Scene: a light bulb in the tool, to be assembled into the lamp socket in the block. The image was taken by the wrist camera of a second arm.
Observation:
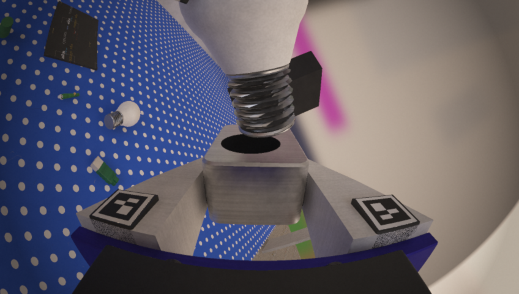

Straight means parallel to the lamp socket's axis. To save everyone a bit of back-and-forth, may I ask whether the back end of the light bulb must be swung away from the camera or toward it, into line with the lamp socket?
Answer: Away
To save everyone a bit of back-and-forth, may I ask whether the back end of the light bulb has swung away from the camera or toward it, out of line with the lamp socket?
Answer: Toward
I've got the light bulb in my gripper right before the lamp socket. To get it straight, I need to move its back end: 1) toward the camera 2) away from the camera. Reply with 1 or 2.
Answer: 2
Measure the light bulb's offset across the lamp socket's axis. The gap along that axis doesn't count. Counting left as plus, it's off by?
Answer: -6.9 mm
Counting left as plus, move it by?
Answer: 6.9 mm
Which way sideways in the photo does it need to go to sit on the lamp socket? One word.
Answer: left
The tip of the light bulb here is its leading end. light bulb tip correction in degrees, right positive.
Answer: -11
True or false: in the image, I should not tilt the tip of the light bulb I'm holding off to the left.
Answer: False
